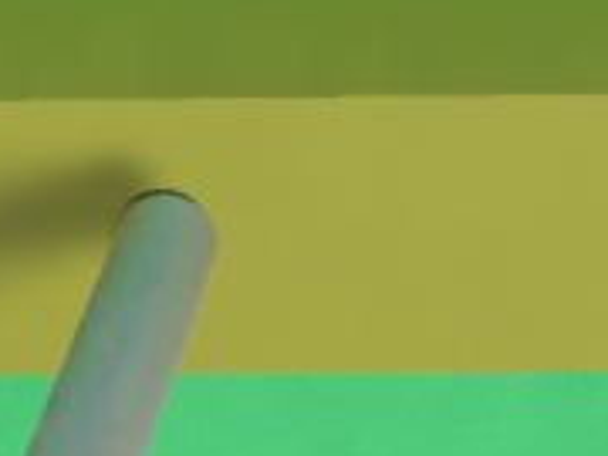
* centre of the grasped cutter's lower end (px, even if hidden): [170, 235]
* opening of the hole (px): [160, 234]
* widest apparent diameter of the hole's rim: 99 px
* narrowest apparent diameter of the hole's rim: 88 px
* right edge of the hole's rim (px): [209, 229]
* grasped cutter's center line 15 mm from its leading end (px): [130, 339]
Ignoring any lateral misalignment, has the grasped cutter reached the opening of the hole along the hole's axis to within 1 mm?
no
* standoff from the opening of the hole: 7.8 mm
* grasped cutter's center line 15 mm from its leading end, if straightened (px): [177, 334]
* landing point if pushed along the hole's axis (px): [166, 188]
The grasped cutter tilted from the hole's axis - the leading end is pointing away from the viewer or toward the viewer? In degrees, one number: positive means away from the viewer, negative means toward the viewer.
-1
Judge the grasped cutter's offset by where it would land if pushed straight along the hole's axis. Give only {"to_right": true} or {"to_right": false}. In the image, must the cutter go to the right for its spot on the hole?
{"to_right": false}
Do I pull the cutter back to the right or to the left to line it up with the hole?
left
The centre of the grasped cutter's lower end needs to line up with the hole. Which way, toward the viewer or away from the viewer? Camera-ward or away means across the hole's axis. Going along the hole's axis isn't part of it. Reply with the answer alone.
away
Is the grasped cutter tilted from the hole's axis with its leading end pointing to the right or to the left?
right
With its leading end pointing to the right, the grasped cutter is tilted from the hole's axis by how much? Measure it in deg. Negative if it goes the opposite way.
14
